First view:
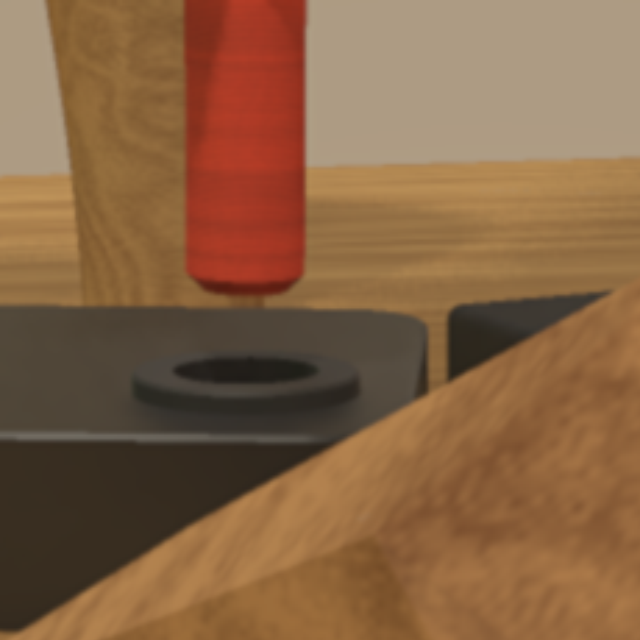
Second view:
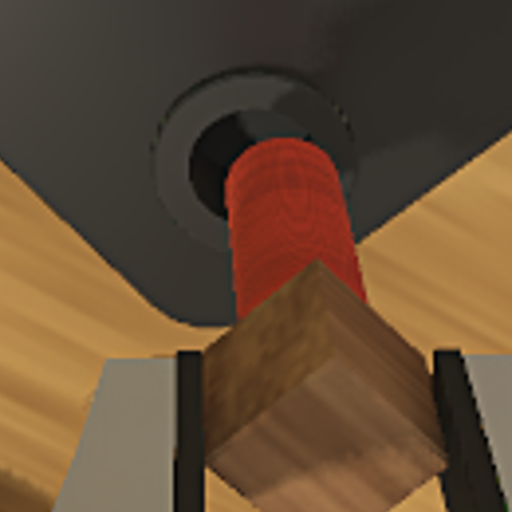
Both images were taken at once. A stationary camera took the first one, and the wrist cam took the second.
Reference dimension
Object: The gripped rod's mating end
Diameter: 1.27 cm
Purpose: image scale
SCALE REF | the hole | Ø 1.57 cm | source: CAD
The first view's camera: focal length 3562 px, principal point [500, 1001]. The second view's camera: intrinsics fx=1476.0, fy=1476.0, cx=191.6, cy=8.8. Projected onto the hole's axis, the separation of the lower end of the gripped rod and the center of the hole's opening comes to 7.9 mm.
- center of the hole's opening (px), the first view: [245, 370]
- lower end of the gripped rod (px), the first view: [245, 290]
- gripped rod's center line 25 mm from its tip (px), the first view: [245, 48]
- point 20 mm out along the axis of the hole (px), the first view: [242, 179]
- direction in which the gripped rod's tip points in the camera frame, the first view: [-0.02, 0.94, 0.34]
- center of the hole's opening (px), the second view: [254, 168]
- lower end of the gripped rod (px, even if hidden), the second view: [281, 180]
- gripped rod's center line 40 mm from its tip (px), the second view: [317, 400]
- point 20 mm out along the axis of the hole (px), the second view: [262, 257]
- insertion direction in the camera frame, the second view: [0.00, -0.38, 0.93]
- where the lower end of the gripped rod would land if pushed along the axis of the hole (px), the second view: [277, 148]
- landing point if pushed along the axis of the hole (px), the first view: [246, 363]
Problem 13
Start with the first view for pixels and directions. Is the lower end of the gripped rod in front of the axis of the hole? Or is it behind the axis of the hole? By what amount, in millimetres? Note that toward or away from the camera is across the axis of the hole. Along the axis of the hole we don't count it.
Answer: behind, 3.8 mm
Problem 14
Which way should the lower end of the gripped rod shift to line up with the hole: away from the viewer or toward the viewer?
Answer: toward
